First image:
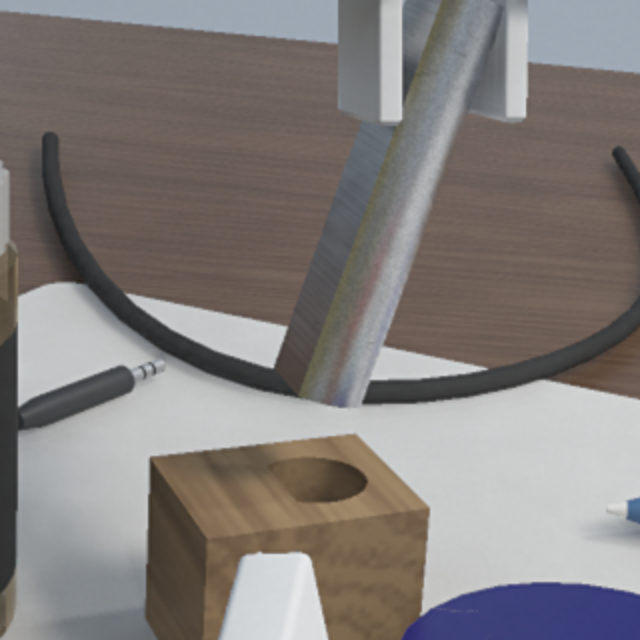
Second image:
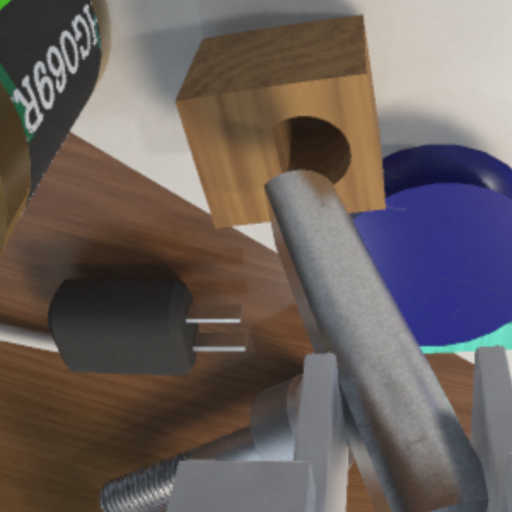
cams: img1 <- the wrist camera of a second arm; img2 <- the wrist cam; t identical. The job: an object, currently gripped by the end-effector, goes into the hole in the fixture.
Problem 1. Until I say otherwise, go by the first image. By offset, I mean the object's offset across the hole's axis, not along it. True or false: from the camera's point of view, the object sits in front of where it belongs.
True

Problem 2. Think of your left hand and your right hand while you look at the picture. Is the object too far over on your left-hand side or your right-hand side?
It's too far over on the left-hand side.

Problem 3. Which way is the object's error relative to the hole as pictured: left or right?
Left

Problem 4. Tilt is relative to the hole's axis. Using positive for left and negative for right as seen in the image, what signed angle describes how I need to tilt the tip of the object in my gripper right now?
-16°

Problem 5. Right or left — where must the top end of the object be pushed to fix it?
It must be pushed to the left.

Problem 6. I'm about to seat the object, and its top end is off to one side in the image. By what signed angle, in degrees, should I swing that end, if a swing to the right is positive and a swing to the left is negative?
-16°

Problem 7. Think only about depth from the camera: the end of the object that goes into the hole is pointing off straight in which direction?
Toward the camera
